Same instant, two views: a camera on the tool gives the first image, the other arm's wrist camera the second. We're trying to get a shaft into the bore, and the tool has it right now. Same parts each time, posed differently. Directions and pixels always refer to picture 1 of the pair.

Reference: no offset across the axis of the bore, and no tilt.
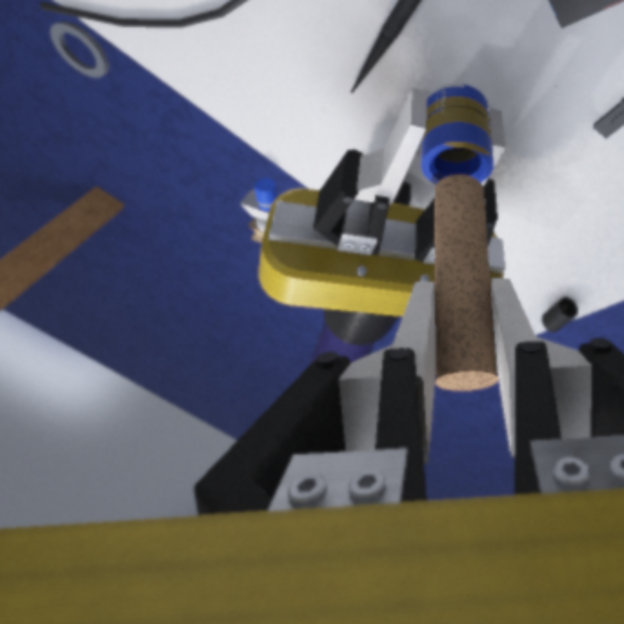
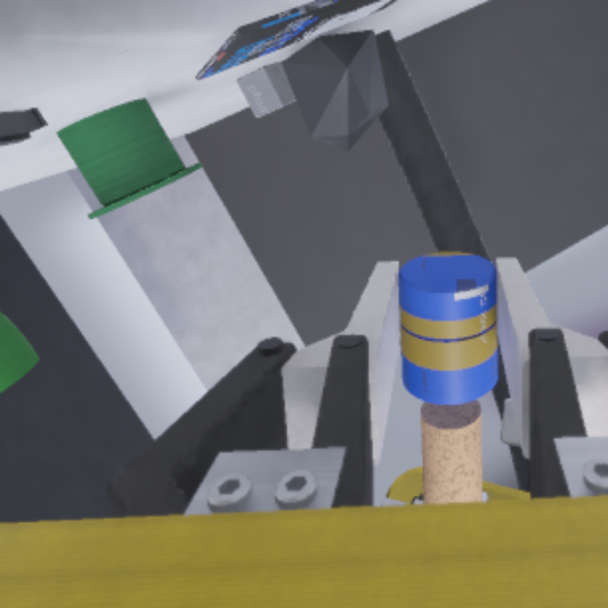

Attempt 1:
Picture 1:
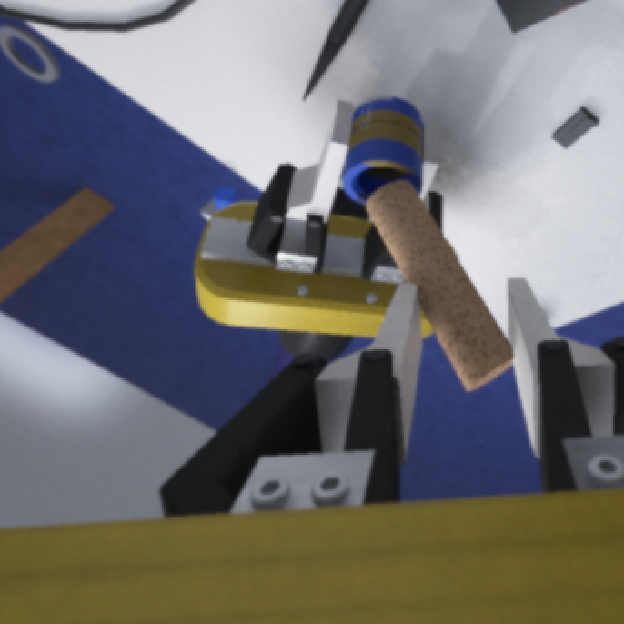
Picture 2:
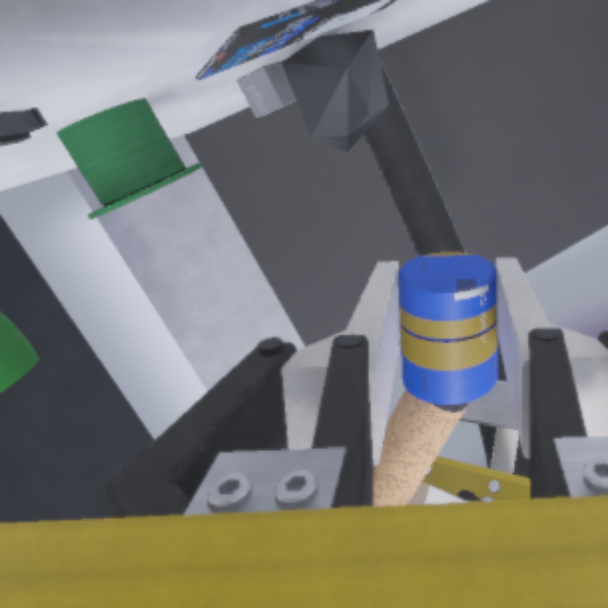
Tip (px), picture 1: x=390, y=197
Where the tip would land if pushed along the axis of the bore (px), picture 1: x=390, y=187

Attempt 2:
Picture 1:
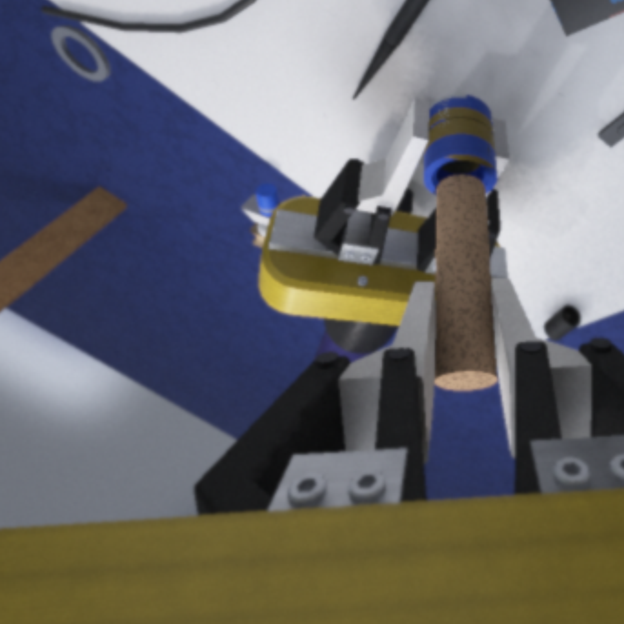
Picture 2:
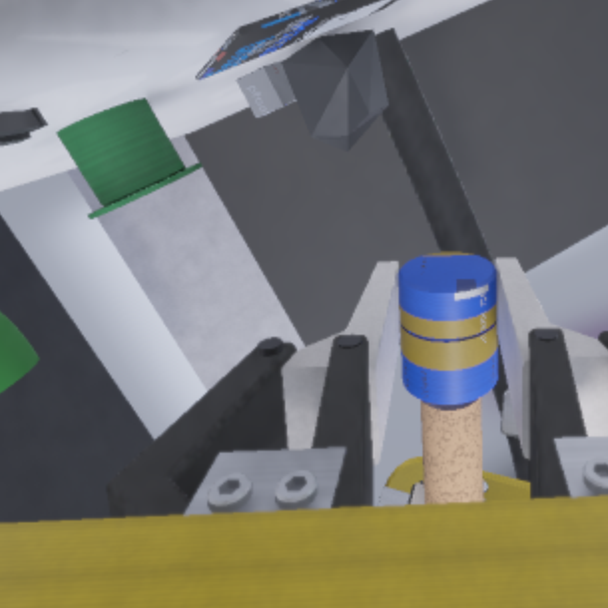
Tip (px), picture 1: x=461, y=190
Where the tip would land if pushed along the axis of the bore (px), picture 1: x=460, y=179

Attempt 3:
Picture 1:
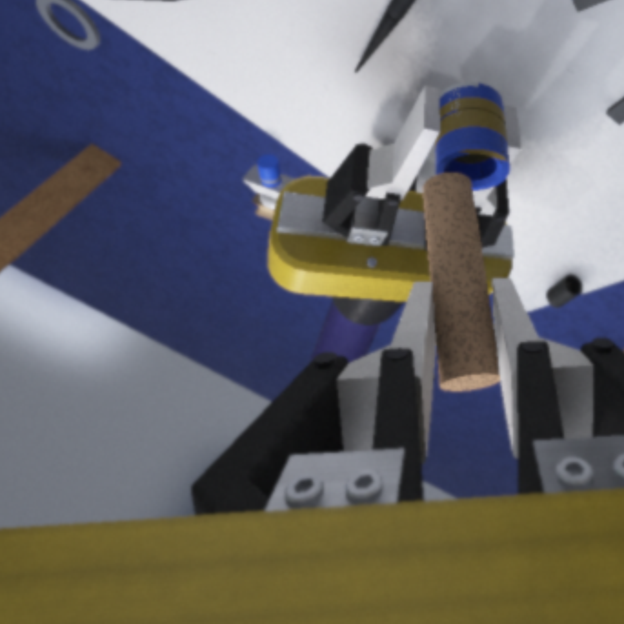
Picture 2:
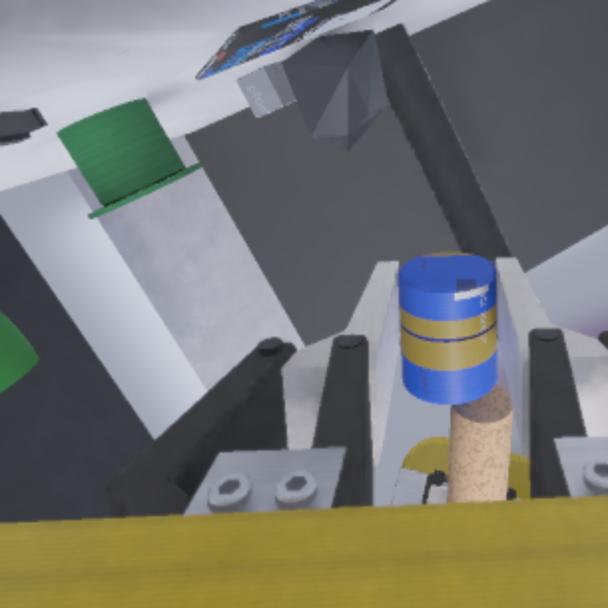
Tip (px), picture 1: x=447, y=187
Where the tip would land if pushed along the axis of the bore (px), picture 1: x=446, y=172

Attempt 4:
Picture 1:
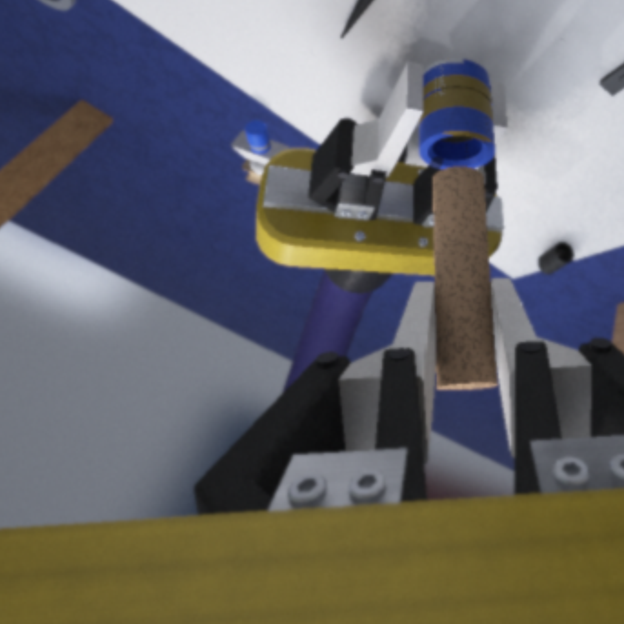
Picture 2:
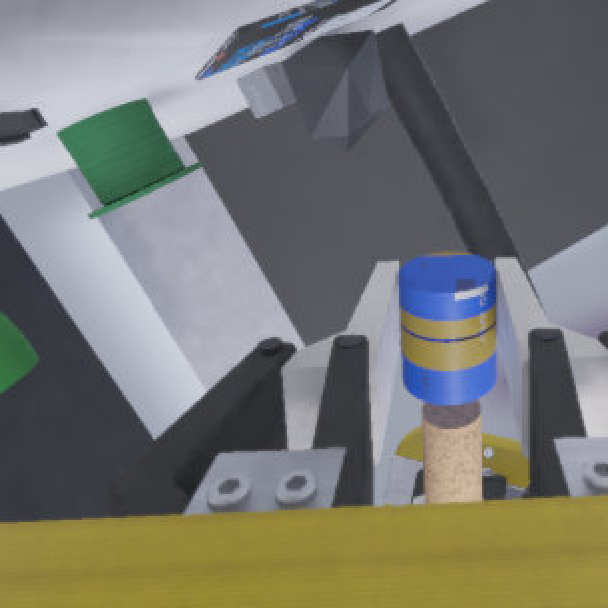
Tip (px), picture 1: x=458, y=179
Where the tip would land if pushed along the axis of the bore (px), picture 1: x=457, y=152
